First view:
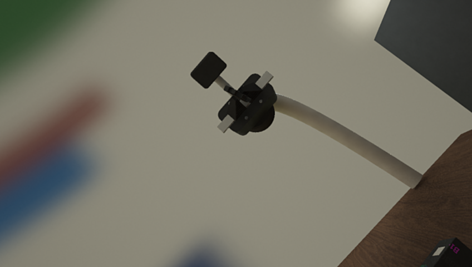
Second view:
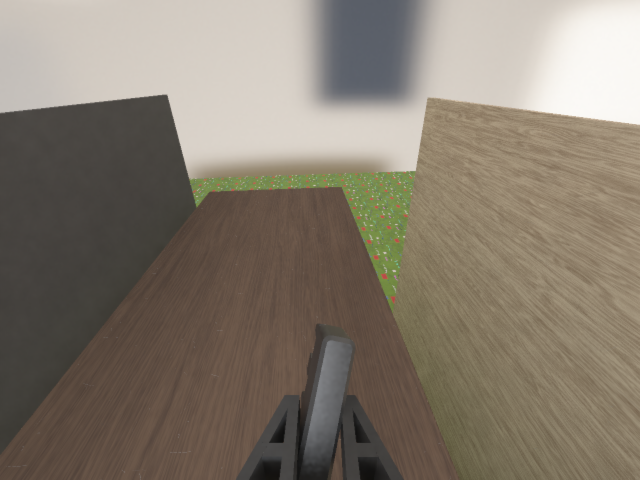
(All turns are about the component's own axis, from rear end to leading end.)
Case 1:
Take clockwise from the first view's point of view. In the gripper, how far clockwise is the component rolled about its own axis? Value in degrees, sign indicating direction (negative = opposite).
-12

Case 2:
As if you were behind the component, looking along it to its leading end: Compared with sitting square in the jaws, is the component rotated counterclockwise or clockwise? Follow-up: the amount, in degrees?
12° clockwise

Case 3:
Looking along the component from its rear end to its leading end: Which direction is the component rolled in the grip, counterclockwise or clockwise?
Clockwise
